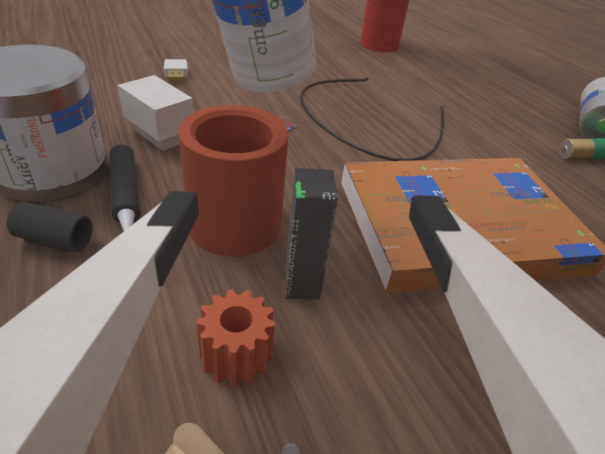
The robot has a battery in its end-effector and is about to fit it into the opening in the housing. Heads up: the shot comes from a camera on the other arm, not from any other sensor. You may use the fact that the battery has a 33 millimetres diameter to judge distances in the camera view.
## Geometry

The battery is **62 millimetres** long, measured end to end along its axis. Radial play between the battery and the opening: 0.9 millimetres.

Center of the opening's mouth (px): (234, 129)
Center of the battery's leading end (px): (274, 68)
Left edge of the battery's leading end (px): (233, 74)
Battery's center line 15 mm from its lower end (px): (267, 31)
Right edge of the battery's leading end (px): (315, 61)
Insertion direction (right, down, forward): [-0.09, 0.75, 0.65]
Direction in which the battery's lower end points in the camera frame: [0.13, 0.64, 0.76]
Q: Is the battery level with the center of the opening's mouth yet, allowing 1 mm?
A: No
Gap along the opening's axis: 32.2 mm
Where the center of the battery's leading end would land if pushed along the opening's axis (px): (270, 139)
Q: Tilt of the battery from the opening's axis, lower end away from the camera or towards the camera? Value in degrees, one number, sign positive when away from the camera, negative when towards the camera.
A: 9
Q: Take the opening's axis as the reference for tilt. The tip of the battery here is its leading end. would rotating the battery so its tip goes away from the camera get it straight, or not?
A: no
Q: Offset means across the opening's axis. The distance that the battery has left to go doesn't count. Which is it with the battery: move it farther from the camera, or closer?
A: Move it farther from the camera, 7.2 mm.
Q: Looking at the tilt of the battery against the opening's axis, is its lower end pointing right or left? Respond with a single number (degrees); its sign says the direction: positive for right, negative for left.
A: 13
